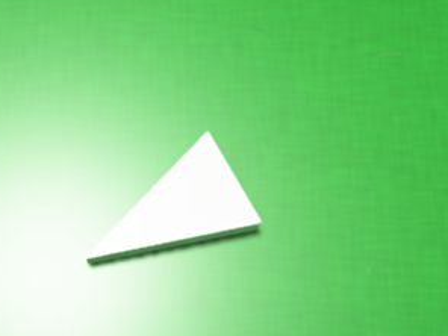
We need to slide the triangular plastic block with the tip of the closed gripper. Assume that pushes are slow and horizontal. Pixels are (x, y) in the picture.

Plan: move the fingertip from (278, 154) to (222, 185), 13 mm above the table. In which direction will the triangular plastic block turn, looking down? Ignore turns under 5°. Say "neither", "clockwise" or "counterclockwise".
neither
